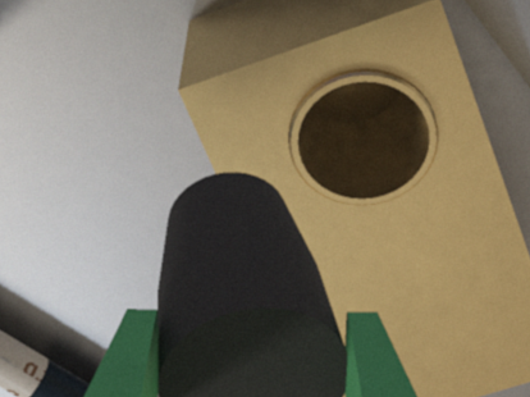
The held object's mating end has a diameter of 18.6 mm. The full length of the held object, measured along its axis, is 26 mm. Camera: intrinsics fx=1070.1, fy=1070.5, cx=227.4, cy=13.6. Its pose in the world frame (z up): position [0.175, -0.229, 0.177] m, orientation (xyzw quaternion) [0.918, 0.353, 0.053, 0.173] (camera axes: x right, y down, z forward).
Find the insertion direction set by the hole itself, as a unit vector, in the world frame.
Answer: [0.00, 0.00, -1.00]
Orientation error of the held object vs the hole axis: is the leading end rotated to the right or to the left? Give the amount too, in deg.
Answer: 6.9° left
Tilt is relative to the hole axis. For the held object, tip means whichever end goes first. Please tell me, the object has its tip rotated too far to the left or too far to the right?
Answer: Too far to the left.
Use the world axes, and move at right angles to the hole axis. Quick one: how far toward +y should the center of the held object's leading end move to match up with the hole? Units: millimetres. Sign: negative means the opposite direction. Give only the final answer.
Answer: +10.1
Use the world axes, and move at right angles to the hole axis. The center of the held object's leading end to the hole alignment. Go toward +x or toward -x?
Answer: +x
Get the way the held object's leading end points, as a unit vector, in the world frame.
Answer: [-0.18, 0.00, -0.98]
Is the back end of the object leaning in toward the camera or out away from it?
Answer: away
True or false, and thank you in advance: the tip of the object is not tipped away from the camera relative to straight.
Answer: True
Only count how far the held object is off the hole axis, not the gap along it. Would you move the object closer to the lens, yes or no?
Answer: No
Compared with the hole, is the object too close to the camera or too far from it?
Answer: Too close
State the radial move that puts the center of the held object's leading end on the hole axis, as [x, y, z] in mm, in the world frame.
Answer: [17.1, 10.1, 0.0]
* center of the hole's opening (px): [363, 141]
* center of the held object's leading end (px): [227, 221]
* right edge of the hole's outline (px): [429, 136]
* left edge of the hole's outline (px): [298, 146]
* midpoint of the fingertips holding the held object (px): [251, 341]
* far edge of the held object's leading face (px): [232, 267]
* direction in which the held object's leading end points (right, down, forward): [-0.11, -0.46, 0.88]
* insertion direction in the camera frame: [0.02, -0.36, 0.93]
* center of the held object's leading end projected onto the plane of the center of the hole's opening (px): [232, 116]
